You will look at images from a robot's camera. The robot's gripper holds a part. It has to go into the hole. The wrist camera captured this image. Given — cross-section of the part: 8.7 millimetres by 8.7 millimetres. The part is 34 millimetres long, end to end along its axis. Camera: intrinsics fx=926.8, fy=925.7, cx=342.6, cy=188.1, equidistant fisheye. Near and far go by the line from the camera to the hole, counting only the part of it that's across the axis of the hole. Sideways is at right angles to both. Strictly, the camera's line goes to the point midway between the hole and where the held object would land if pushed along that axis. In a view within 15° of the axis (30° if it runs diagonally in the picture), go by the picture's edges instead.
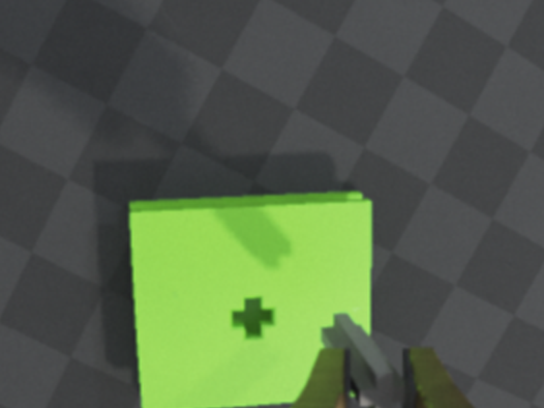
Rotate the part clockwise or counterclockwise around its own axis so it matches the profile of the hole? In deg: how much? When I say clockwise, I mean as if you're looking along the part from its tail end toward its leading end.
0°
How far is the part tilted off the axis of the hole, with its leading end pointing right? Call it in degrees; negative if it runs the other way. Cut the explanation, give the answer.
0
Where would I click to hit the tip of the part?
(340, 332)
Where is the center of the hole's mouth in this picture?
(253, 318)
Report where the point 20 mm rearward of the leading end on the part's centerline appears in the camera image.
(364, 367)
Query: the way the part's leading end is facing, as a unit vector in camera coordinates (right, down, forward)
[-0.23, -0.19, 0.95]
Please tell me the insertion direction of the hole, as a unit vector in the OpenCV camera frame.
[-0.23, -0.19, 0.95]
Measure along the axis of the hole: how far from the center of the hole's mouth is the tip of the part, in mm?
17 mm
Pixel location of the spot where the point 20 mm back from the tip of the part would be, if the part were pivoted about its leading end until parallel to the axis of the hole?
(364, 367)
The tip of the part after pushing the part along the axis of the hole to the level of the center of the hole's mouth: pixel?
(323, 307)
